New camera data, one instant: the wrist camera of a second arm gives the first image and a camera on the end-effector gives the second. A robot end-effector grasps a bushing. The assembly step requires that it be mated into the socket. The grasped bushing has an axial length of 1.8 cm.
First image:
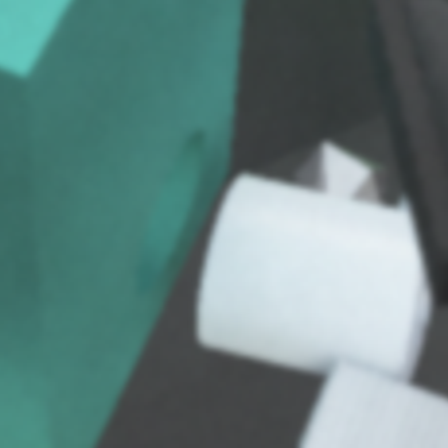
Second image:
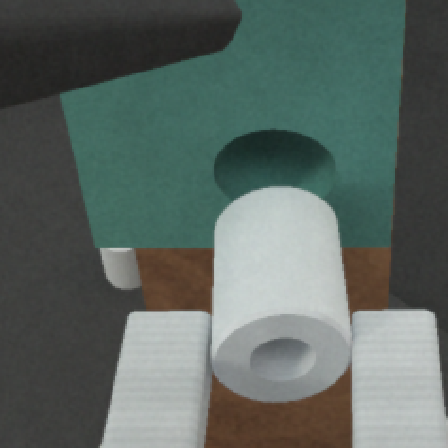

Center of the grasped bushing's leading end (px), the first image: [224, 259]
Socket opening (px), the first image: [171, 212]
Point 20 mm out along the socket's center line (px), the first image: [386, 291]
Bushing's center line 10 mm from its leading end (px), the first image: [333, 285]
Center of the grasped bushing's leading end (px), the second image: [276, 232]
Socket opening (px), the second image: [275, 172]
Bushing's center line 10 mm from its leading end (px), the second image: [279, 298]
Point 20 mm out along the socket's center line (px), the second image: [266, 314]
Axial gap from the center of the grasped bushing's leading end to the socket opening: 5.2 mm
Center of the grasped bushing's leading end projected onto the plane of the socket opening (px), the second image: [278, 199]
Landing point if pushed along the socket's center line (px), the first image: [171, 239]
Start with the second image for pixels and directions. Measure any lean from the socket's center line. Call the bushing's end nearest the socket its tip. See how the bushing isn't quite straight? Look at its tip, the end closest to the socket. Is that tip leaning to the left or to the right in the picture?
Left
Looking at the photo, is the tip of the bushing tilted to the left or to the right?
To the left.
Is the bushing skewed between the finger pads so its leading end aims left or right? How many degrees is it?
4.8° left
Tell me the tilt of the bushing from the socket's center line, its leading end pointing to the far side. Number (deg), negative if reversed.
5.7
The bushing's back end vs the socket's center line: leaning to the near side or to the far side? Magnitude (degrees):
5.7° to the near side
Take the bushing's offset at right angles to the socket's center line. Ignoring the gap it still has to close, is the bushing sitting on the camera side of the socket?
No
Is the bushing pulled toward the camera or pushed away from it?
pushed
